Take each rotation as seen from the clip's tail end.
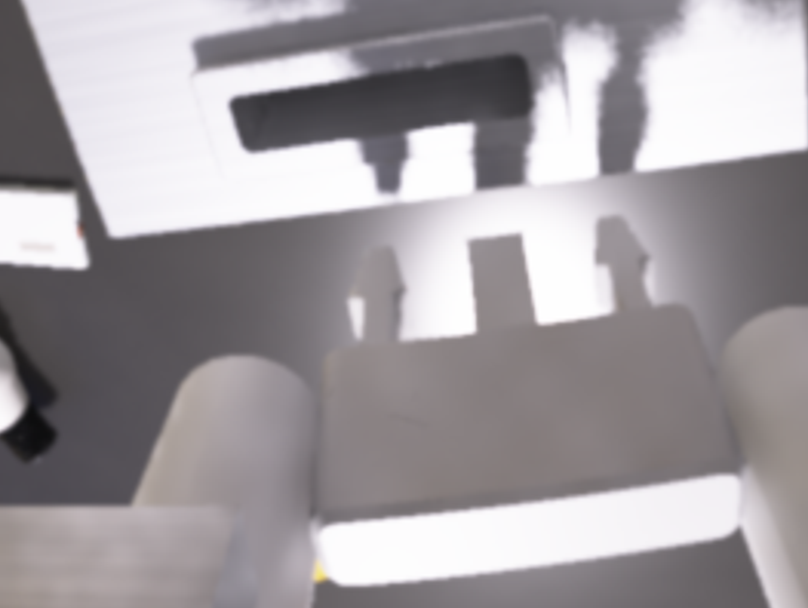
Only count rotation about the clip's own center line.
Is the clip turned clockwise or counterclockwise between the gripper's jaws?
counterclockwise
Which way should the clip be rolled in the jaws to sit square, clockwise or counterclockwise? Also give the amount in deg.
3° clockwise
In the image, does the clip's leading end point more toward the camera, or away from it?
away
